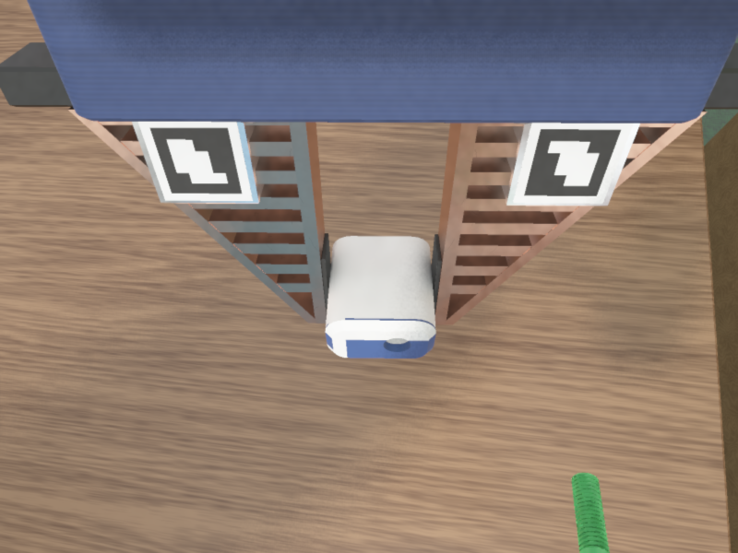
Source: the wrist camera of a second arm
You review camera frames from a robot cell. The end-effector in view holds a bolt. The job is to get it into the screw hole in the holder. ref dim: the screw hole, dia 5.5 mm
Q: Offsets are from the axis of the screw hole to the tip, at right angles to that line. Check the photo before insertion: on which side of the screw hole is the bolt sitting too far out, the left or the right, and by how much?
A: The right, 29.1 mm
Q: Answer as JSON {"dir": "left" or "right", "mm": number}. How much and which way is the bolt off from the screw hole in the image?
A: {"dir": "right", "mm": 29.1}
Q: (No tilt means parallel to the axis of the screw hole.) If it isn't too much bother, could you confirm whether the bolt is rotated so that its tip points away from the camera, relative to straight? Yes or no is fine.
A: Yes
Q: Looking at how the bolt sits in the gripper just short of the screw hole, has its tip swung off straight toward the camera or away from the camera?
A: Its tip has swung 18° away from the camera.
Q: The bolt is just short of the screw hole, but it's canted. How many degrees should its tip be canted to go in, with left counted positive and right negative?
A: +8°
